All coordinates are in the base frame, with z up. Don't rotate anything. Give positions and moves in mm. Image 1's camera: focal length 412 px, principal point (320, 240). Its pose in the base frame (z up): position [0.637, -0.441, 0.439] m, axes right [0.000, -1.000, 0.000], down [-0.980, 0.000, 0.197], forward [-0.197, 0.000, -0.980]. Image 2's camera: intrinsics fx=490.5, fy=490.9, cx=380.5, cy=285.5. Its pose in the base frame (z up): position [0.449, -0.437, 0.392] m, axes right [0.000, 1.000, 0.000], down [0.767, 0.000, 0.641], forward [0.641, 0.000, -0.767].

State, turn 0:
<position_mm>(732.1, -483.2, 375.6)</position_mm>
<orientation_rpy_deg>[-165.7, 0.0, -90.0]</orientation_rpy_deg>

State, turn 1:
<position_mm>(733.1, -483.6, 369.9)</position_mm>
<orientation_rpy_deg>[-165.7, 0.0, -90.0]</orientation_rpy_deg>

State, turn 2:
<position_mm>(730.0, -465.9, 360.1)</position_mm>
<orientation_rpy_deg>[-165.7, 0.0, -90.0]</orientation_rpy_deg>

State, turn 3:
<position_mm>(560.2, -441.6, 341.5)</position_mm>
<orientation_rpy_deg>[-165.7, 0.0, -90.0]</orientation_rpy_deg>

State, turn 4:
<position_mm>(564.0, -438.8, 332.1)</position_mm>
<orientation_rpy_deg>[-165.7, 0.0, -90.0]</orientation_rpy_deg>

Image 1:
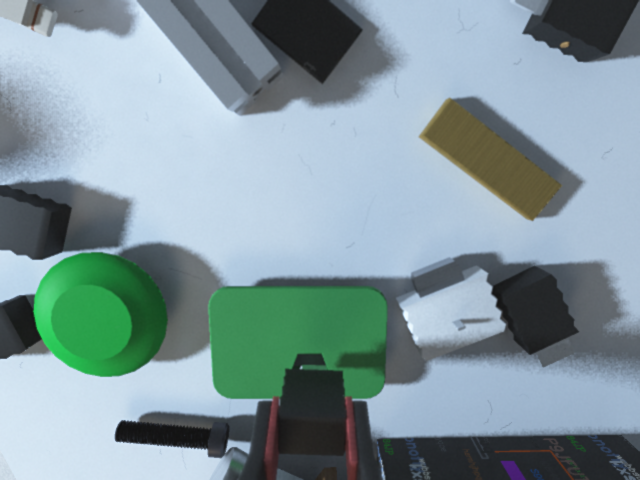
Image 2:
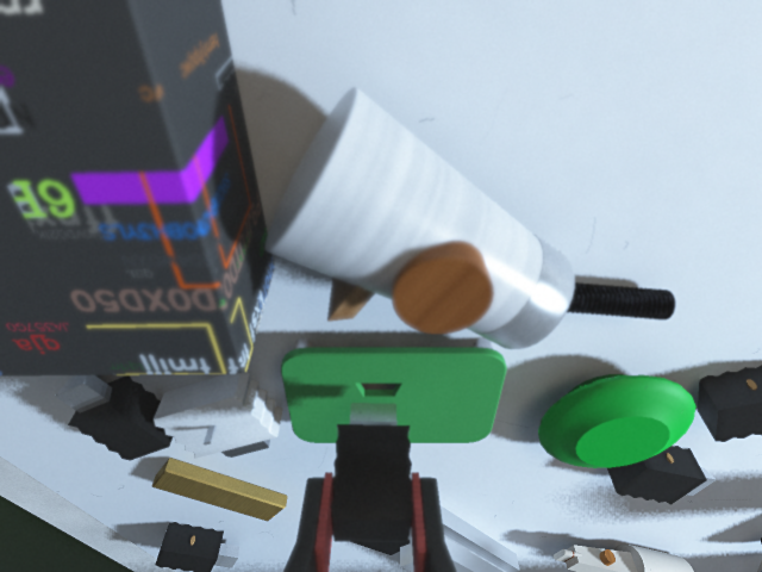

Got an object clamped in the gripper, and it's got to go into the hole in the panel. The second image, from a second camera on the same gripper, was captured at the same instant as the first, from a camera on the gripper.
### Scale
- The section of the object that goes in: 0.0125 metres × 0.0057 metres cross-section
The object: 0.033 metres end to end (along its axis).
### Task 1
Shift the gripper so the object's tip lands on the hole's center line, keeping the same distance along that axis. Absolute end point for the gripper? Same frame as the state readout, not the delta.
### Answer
(564.4, -437.3, 332.1)
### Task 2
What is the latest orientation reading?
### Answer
[-165.7, 0.0, -90.0]
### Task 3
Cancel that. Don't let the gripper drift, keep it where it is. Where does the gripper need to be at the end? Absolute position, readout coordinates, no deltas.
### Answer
(564.0, -438.8, 332.1)
